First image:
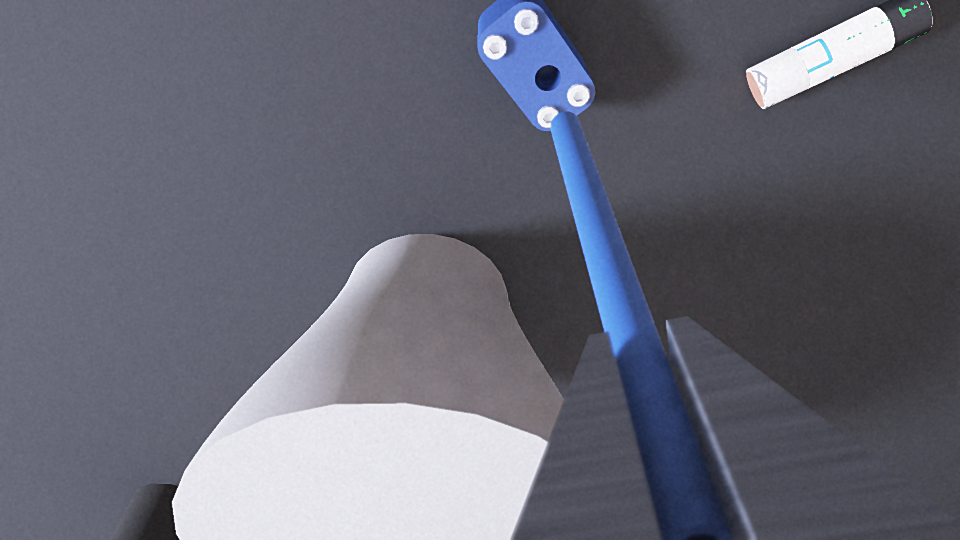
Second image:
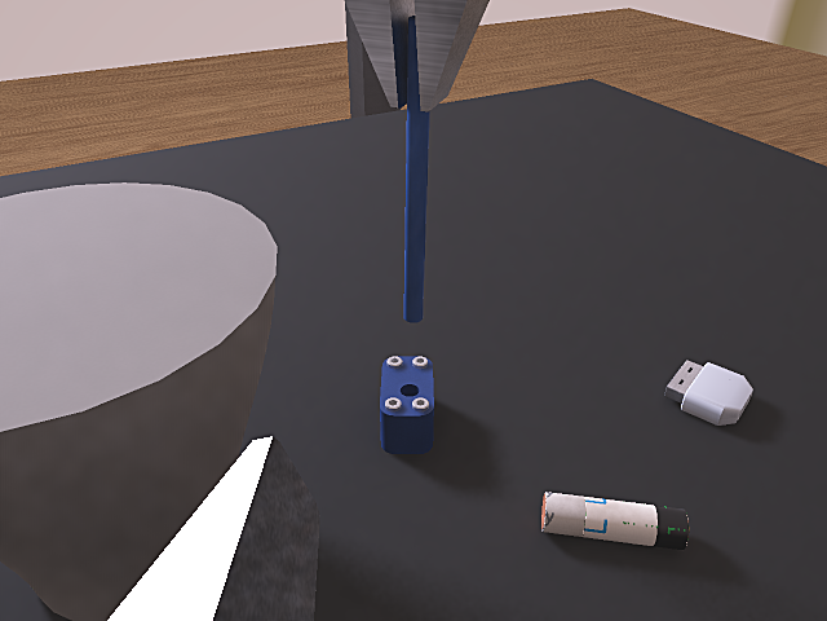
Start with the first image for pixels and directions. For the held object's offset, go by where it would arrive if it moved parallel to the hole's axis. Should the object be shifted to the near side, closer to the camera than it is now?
No
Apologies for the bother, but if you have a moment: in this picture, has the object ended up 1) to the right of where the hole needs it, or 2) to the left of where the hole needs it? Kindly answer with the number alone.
1
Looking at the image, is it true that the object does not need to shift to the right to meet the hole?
Yes
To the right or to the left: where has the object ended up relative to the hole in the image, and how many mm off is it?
To the right, 1.3 mm
